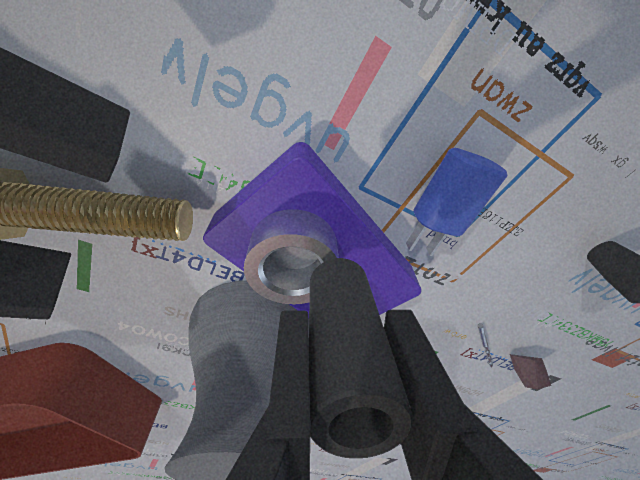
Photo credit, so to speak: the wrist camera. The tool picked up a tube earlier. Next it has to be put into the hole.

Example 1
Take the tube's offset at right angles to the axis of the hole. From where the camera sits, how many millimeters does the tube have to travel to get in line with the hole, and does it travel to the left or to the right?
19.8 mm, to the left
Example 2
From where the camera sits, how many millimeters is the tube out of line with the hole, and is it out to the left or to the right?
19.8 mm, to the right
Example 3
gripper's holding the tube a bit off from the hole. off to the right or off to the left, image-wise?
to the right
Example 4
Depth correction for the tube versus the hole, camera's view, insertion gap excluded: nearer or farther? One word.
nearer
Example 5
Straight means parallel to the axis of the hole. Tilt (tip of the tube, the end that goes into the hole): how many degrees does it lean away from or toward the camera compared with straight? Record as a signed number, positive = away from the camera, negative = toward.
13°
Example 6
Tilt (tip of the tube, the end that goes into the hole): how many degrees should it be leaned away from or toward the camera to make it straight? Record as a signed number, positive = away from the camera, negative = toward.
-13°
